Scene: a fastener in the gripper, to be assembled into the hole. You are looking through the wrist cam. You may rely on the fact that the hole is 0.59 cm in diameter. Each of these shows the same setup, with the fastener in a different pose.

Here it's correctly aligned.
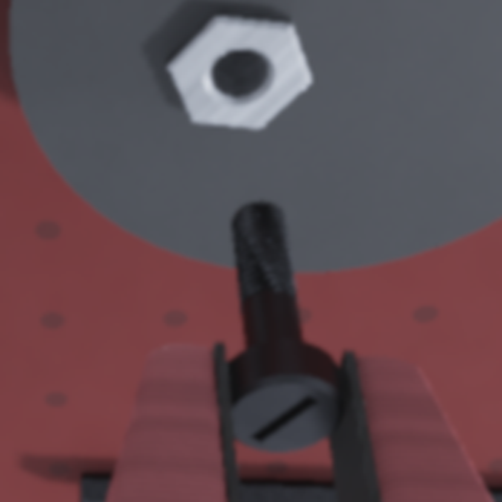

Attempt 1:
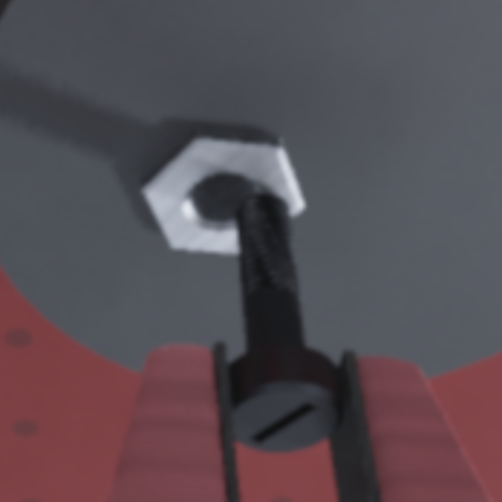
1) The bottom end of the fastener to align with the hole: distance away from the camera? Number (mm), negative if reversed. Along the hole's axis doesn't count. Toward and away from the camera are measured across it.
-1

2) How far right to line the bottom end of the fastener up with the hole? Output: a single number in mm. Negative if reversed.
-3

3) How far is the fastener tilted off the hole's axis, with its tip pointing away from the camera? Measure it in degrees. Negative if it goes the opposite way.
-4
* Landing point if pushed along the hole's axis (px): [261, 207]

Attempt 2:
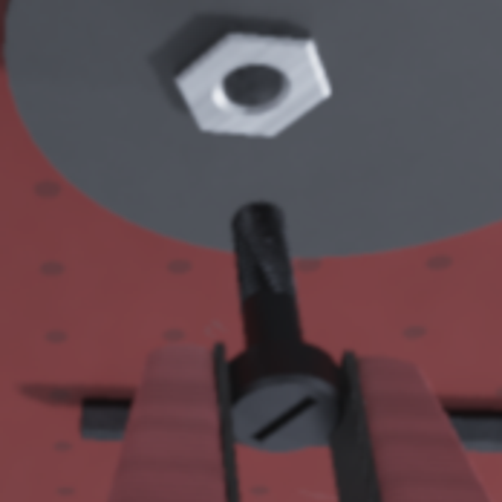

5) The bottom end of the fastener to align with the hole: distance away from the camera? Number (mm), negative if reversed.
-3

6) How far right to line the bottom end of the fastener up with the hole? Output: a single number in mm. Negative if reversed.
0

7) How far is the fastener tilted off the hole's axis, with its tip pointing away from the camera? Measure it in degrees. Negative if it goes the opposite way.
10
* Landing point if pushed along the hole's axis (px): [249, 110]

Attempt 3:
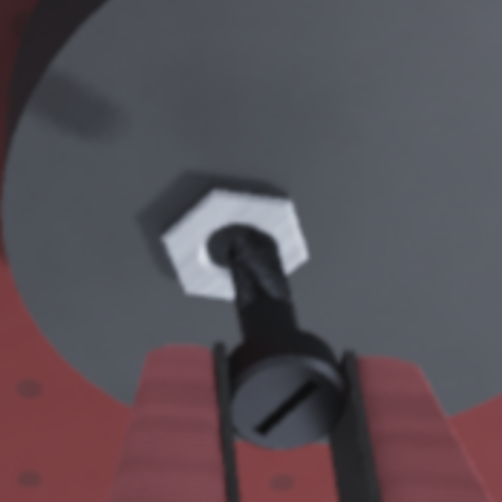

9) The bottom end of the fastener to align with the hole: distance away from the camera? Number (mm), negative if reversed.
5

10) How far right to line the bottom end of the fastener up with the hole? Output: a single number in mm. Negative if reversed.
-2

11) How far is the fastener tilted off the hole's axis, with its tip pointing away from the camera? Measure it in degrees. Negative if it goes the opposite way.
6
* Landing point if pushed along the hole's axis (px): [246, 207]

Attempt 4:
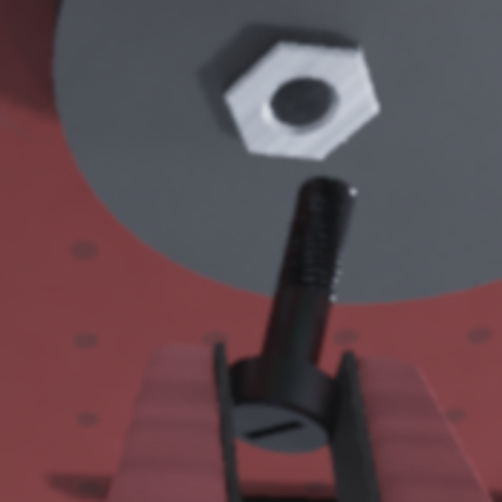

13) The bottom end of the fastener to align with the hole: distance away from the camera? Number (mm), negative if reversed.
1

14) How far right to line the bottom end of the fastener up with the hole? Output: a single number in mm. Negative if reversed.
-1

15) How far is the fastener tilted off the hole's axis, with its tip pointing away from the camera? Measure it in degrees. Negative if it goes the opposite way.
-10
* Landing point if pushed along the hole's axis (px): [312, 97]

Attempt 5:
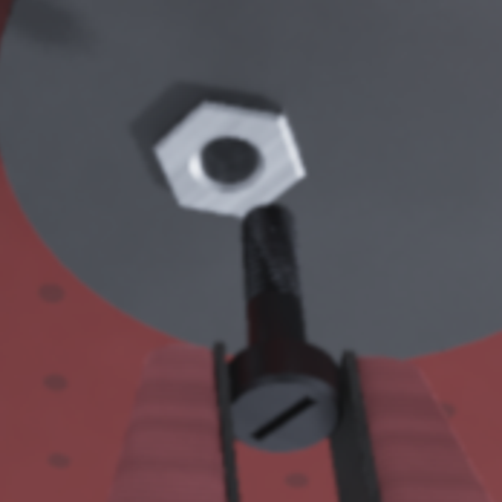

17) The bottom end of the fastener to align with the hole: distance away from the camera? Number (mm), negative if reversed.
2

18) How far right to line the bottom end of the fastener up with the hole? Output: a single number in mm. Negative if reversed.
-4

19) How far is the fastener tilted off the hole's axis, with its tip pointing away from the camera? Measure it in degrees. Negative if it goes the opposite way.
0
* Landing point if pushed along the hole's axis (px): [270, 152]

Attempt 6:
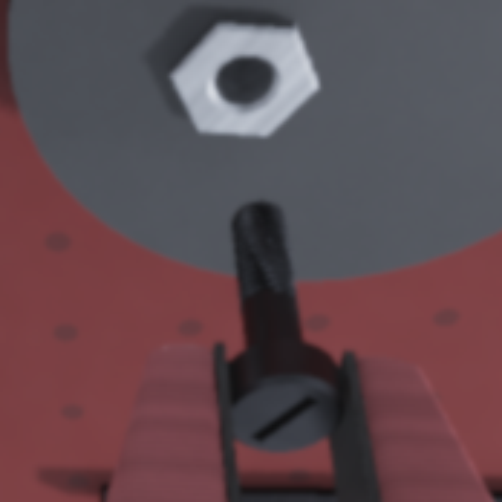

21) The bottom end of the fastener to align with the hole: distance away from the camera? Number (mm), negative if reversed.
-1

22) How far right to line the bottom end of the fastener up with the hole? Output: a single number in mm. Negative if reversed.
0

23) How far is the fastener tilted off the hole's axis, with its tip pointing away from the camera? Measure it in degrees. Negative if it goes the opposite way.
0
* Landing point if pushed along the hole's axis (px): [242, 96]

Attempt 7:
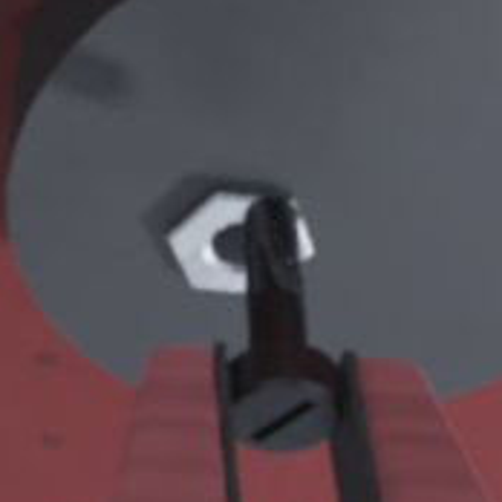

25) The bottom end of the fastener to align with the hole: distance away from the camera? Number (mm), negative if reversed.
10

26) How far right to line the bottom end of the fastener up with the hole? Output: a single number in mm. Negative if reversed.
-3

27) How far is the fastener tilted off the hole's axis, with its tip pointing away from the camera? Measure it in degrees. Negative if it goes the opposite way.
-1
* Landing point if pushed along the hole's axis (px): [264, 166]
